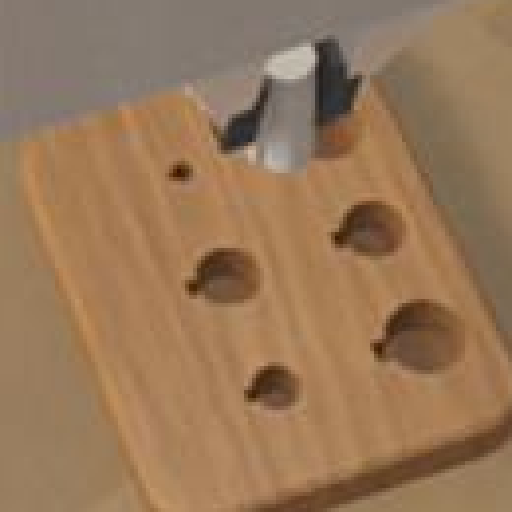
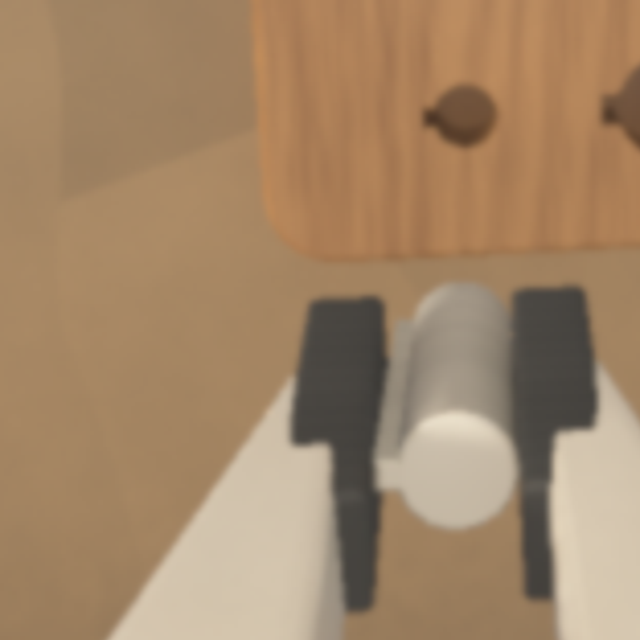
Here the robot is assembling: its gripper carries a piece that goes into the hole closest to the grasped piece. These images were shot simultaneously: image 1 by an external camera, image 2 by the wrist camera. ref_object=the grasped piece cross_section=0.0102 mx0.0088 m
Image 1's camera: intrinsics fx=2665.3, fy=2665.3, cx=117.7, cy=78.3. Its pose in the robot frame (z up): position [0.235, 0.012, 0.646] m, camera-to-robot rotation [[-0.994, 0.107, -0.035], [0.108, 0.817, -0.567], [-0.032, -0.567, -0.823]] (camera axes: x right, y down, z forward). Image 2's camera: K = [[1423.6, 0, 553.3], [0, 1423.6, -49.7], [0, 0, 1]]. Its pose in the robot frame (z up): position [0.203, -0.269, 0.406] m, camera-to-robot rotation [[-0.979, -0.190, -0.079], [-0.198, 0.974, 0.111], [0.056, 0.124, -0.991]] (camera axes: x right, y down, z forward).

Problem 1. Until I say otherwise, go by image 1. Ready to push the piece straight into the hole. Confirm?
Yes. It's lined up and straight, so push it straight in.
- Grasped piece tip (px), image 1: (285, 151)
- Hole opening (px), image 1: (276, 386)
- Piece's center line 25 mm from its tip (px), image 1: (287, 63)
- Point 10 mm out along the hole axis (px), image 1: (277, 360)
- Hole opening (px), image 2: (465, 116)
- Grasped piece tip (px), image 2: (462, 328)
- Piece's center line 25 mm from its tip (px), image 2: (457, 462)
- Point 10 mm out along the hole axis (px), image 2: (465, 133)
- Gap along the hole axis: 80 mm
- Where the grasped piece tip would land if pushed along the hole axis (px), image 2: (466, 114)
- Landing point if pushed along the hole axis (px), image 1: (276, 385)
